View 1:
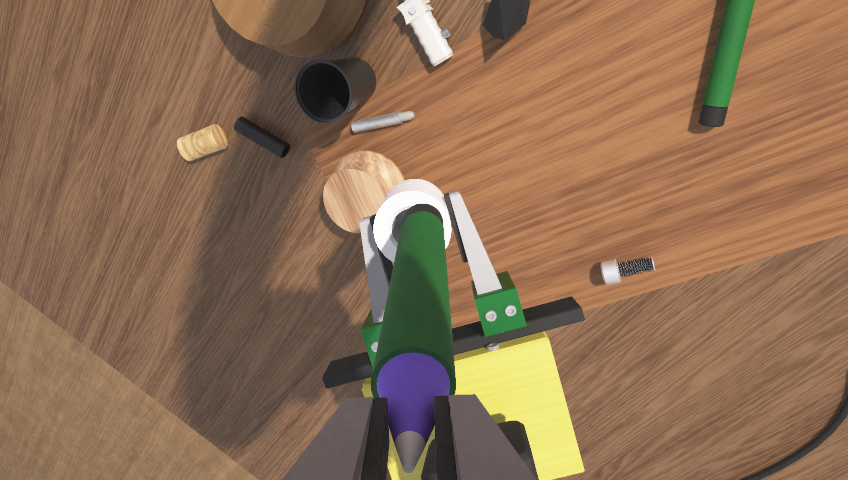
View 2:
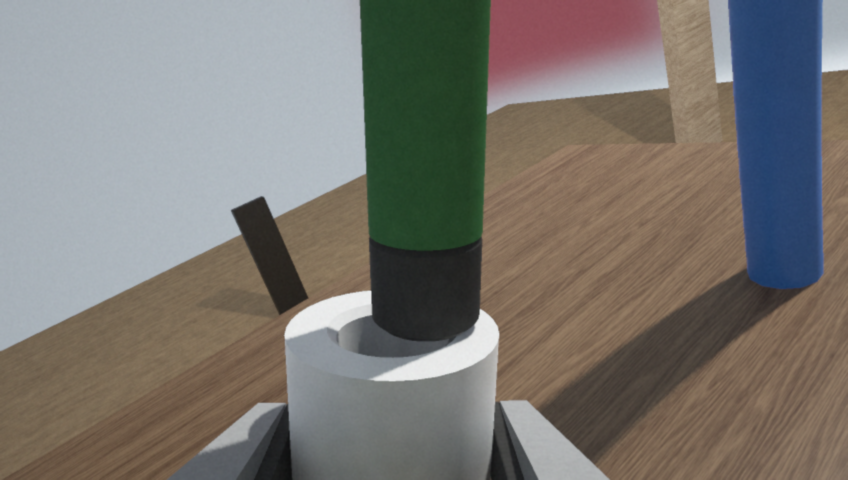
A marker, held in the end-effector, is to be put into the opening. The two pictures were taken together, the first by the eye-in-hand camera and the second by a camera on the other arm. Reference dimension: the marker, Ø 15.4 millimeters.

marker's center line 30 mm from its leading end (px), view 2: x=425, y=102
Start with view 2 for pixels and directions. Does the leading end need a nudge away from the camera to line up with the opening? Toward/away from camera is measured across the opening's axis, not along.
no
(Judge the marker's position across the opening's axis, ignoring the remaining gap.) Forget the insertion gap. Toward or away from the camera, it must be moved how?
Toward the camera
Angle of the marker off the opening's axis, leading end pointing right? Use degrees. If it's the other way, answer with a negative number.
+1
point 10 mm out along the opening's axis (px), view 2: x=393, y=258
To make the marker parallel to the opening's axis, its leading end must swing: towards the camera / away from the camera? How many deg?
towards, 4 degrees
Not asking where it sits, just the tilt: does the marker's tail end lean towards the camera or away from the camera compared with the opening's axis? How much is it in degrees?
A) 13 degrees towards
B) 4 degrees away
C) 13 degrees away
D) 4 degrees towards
D
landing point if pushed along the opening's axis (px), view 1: x=422, y=222
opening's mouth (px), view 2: x=393, y=326
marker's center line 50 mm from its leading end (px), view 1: x=420, y=268
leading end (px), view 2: x=425, y=318
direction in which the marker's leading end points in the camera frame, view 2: [0.00, 0.94, 0.33]
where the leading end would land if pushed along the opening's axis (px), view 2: x=425, y=322
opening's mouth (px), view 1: x=412, y=229
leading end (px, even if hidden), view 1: x=422, y=222
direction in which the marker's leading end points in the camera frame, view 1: [0.01, -0.30, 0.96]
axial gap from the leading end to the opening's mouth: 0.6 mm
